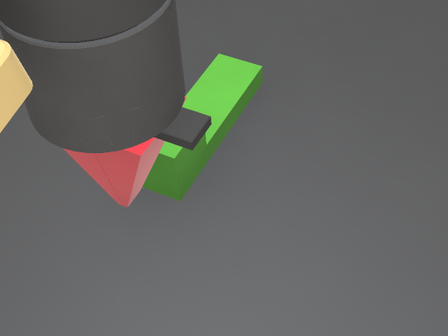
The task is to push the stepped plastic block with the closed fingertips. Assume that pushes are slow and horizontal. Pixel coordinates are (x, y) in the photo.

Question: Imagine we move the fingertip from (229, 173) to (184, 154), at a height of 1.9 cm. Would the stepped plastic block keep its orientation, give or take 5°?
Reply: No.
